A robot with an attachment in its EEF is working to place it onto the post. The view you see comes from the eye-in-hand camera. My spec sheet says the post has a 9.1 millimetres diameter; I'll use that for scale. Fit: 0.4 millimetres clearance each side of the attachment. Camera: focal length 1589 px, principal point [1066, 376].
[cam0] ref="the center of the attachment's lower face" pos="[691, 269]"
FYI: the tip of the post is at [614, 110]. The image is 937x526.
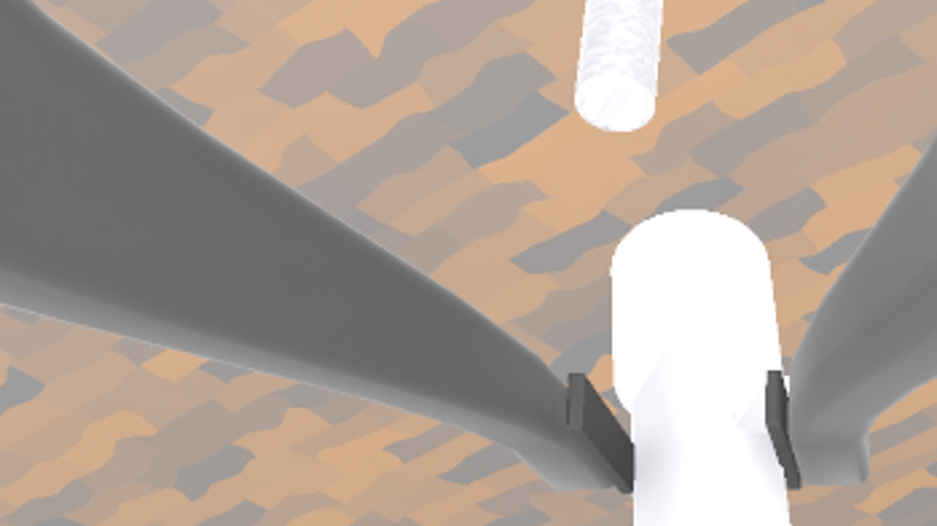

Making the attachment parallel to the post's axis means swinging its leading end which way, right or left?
right
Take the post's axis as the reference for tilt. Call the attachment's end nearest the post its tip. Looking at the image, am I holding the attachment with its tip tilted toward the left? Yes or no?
Yes
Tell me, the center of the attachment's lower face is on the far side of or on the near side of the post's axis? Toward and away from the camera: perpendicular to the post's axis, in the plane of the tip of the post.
near side
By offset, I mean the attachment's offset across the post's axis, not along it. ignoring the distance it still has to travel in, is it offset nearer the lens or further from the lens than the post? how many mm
nearer the lens, 5.3 mm
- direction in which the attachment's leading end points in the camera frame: [-0.21, -0.69, 0.70]
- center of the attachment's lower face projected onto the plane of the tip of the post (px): [700, 86]
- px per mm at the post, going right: 8.9
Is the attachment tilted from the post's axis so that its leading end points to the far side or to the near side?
far side
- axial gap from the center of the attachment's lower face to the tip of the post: 28.3 mm
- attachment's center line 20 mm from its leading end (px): [700, 401]
